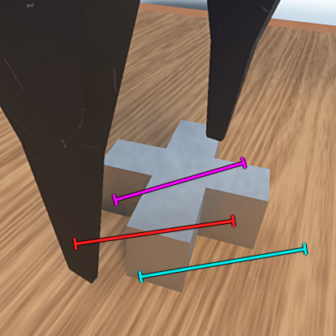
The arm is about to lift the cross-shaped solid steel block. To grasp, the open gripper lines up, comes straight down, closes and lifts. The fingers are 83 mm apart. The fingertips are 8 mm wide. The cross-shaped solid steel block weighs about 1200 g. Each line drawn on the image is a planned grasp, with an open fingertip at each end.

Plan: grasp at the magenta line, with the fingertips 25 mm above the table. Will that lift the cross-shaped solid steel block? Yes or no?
Yes
